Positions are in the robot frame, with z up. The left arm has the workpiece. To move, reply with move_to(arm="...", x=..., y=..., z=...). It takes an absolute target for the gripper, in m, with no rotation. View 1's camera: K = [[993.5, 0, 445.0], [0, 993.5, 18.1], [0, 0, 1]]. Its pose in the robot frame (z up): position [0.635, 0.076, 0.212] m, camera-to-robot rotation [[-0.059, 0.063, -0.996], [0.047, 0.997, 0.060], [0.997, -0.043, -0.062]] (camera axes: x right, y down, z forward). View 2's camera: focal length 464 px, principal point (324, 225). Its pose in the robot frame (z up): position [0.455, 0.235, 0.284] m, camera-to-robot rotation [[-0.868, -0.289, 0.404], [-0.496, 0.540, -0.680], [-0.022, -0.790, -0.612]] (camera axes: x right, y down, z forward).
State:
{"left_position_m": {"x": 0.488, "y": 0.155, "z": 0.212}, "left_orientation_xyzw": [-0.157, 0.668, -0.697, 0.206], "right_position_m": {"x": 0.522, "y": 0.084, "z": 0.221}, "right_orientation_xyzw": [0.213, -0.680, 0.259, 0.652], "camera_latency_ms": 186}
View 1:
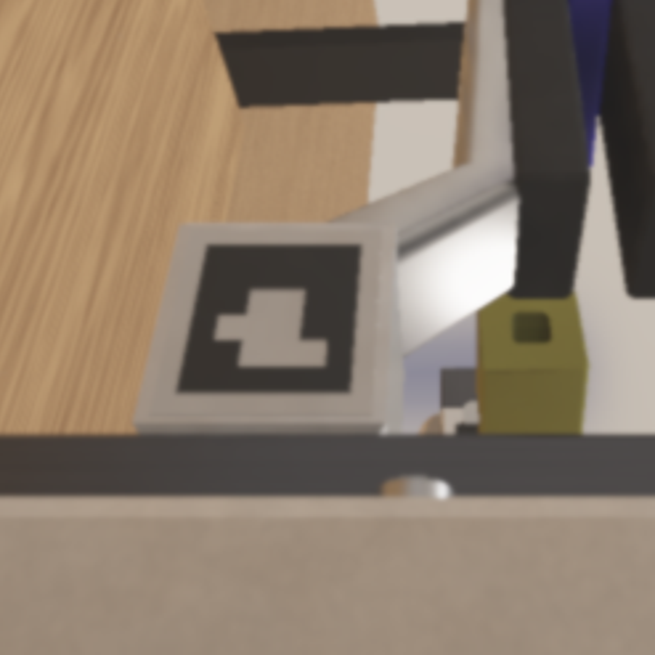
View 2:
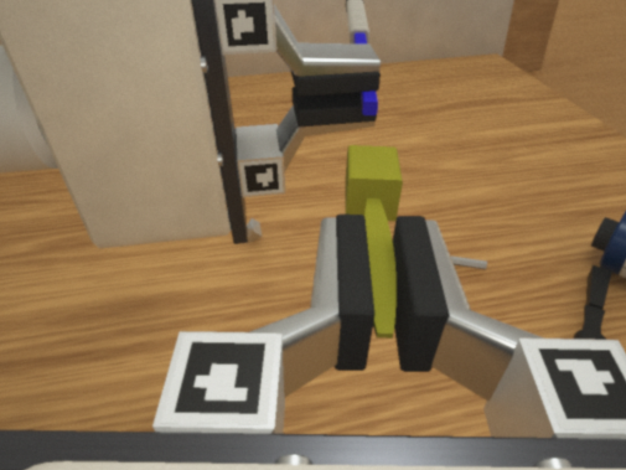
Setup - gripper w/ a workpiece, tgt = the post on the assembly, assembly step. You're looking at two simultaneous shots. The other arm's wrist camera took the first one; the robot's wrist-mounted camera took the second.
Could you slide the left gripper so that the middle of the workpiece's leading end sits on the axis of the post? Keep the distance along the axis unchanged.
move_to(arm="left", x=0.486, y=0.154, z=0.216)
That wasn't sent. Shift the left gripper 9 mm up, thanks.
move_to(arm="left", x=0.488, y=0.155, z=0.221)
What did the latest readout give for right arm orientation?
[0.213, -0.680, 0.259, 0.652]
